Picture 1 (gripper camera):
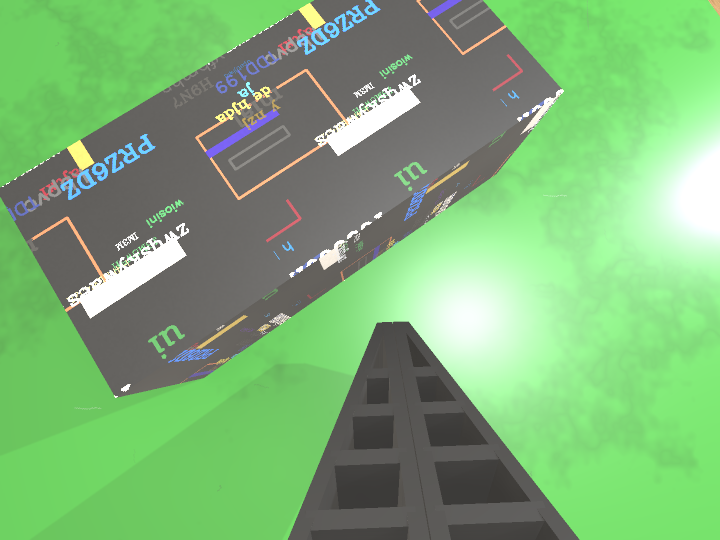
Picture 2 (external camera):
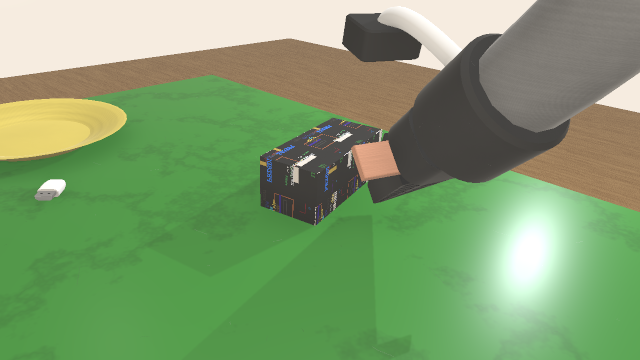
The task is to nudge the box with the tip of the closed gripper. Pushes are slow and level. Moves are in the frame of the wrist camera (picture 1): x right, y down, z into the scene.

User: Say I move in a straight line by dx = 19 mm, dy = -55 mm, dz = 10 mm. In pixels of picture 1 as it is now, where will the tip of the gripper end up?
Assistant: (448, 168)

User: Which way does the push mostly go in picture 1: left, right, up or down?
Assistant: up

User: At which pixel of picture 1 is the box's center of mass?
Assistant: (302, 180)

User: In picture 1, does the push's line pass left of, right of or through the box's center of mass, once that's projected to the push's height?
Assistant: Right of it

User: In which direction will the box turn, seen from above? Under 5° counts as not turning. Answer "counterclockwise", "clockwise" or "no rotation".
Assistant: counterclockwise
